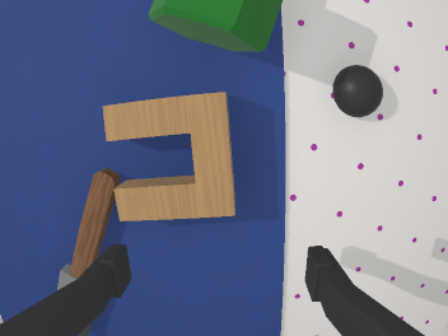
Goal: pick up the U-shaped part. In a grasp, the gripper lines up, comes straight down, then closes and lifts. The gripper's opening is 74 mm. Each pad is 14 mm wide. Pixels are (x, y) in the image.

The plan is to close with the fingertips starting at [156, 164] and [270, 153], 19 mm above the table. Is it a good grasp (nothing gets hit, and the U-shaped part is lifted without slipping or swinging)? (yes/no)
yes
